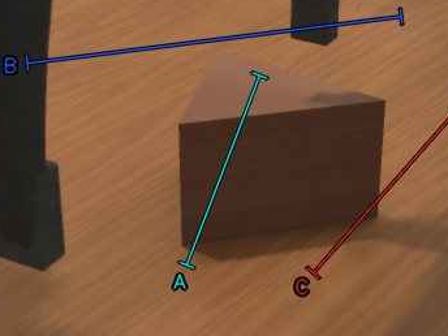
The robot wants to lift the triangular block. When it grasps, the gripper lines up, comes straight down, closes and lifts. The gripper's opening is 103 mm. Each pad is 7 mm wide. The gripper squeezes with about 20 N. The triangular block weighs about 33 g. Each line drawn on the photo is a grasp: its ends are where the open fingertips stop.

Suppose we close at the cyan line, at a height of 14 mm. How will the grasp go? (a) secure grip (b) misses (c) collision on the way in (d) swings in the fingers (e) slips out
a
